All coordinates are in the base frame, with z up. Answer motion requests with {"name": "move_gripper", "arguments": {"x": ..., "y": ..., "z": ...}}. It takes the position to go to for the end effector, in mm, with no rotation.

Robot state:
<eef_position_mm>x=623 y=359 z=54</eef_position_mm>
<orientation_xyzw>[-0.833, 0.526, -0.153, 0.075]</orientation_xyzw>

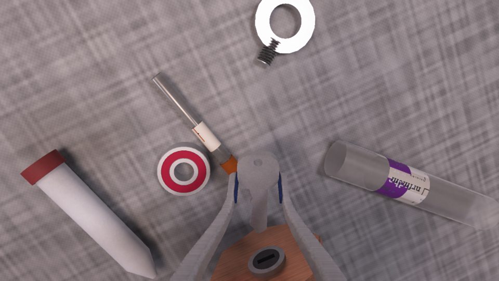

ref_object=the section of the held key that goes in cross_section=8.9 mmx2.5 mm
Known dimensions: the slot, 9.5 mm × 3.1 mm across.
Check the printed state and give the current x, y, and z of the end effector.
x=623 y=359 z=54
